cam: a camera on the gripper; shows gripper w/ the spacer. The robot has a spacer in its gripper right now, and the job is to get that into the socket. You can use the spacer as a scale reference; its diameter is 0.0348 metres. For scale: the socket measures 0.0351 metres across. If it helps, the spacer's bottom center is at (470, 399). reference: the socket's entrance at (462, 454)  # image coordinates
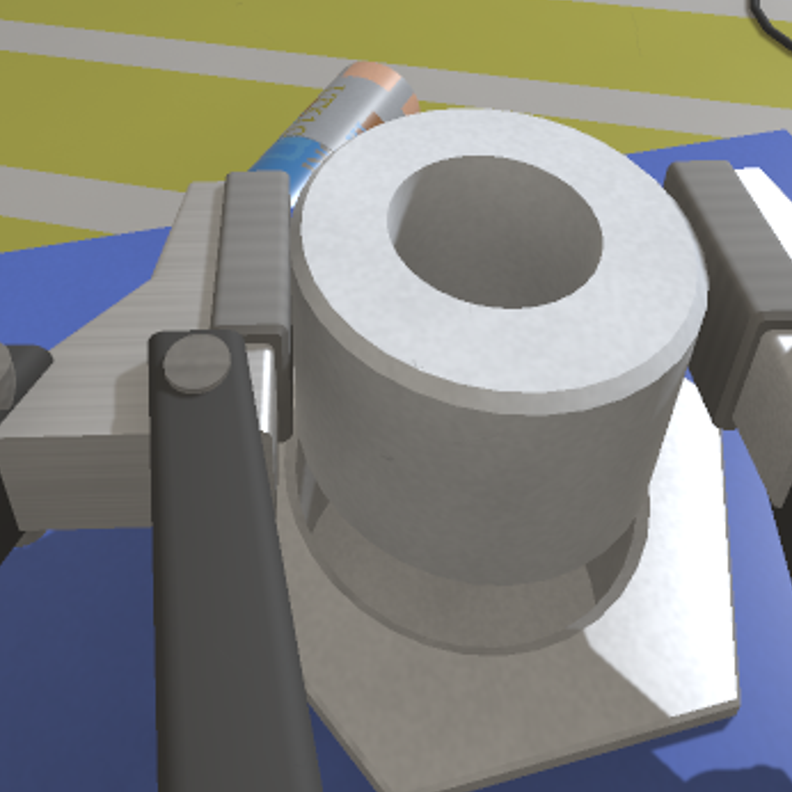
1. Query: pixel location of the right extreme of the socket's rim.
(637, 493)

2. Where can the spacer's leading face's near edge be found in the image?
(448, 579)

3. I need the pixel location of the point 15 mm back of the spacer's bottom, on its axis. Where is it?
(483, 295)

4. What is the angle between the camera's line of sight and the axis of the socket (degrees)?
33

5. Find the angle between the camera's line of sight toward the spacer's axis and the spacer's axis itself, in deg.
36

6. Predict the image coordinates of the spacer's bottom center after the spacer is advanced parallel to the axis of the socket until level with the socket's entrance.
(463, 456)
